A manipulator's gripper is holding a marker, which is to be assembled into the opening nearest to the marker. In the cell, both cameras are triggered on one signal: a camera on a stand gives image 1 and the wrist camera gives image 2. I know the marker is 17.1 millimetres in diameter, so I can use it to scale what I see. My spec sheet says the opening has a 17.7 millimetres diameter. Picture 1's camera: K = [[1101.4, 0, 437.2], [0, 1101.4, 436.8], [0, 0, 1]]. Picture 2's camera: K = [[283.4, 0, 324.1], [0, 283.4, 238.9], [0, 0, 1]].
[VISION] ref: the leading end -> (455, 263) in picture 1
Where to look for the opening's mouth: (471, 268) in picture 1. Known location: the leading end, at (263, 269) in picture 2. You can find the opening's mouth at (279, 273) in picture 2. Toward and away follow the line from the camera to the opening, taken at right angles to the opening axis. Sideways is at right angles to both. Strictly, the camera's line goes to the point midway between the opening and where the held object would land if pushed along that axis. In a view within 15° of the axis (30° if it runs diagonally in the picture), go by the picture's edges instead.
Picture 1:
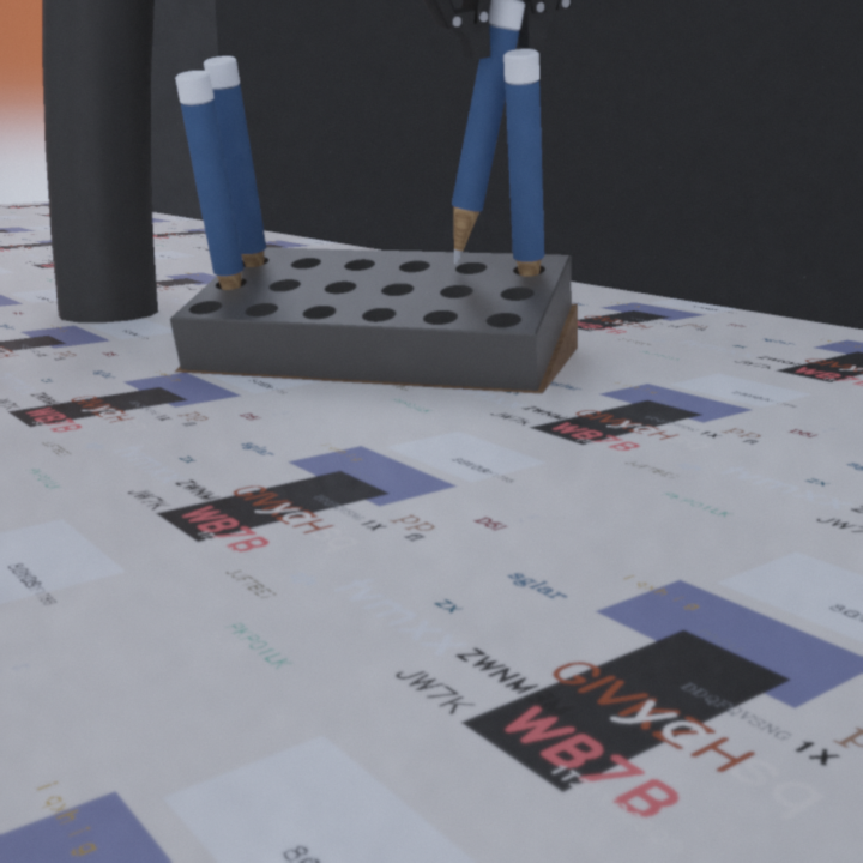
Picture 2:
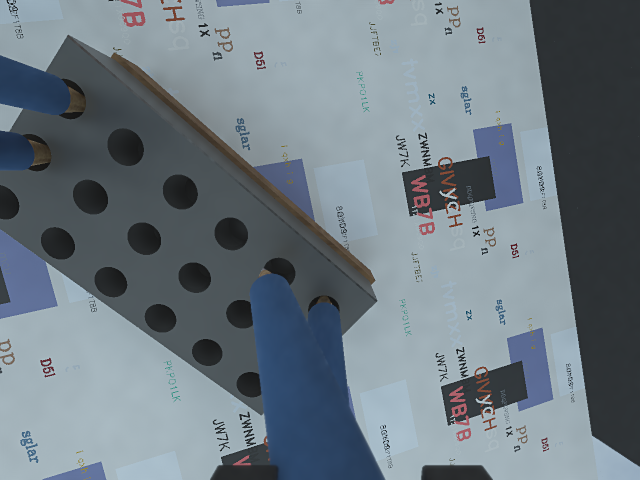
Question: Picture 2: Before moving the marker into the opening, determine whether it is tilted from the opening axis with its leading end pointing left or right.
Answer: left

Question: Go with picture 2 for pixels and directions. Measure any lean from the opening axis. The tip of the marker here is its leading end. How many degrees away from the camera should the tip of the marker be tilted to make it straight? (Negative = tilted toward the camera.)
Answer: -9°
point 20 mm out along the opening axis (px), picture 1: (468, 233)
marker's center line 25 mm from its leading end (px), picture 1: (464, 218)
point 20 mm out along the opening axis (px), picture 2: (272, 287)
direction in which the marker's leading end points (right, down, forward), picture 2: [-0.29, -0.21, 0.93]
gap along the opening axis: 3.6 mm
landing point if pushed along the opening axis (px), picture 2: (264, 267)
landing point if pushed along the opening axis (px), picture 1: (456, 269)

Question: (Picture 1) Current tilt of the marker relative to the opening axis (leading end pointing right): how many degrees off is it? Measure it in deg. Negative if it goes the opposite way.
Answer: -15

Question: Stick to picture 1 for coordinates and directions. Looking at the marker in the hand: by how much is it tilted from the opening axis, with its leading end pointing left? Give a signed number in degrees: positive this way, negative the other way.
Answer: 15
